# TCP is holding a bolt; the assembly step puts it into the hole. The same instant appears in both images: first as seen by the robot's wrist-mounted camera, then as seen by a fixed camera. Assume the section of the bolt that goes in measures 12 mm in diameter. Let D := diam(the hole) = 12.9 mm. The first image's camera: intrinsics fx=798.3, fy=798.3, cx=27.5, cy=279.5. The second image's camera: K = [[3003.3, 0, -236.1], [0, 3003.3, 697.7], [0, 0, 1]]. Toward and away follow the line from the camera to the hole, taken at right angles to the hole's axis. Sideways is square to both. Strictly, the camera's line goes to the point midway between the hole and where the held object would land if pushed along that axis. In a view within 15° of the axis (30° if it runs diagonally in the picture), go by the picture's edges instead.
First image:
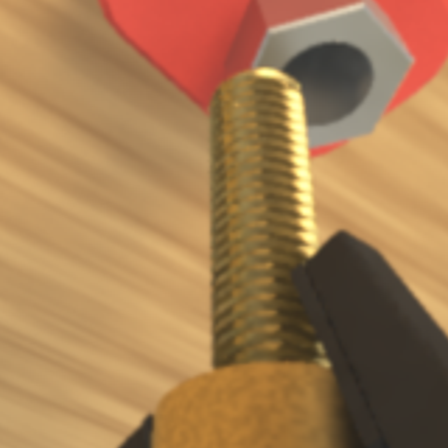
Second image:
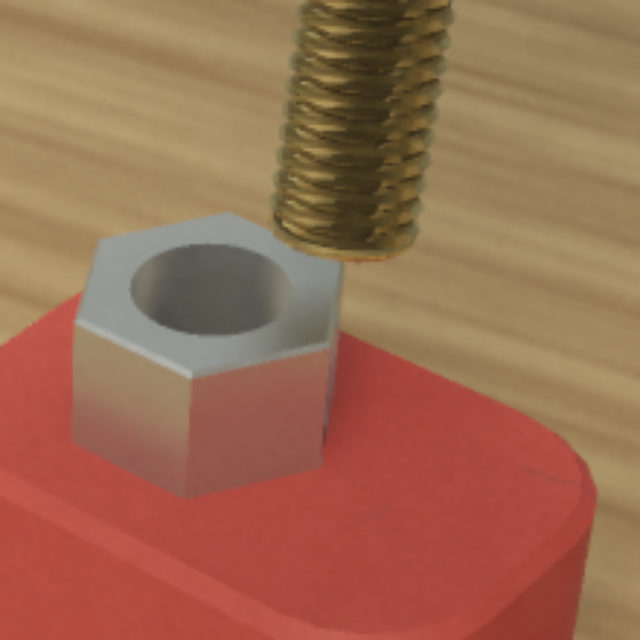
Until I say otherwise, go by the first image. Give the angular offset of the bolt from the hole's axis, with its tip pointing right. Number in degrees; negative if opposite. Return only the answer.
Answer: 9
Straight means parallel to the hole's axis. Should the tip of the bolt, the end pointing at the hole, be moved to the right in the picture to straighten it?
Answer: No
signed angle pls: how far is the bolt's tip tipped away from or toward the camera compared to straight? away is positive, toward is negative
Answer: -6°
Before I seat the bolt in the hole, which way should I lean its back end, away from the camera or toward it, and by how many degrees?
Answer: Toward the camera, by 6 degrees.
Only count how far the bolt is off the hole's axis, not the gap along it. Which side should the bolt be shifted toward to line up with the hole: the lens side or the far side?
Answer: the far side
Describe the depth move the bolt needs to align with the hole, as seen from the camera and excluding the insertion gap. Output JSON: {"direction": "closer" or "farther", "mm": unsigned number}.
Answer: {"direction": "farther", "mm": 4.9}
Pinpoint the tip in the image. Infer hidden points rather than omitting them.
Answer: (255, 103)
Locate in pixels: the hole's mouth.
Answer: (323, 85)
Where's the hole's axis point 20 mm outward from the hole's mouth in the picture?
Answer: (360, 173)
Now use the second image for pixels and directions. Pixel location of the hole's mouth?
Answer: (211, 289)
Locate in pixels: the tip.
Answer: (341, 233)
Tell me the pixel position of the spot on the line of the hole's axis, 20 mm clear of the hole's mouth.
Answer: (223, 69)
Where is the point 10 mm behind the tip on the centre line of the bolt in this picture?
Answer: (359, 113)
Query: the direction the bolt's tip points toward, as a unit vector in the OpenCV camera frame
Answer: [-0.04, 0.84, 0.54]
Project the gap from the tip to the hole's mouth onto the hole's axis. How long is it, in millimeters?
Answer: 5.2 mm
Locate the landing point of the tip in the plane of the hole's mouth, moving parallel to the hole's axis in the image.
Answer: (336, 288)
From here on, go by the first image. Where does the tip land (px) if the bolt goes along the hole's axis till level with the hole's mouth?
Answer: (249, 82)
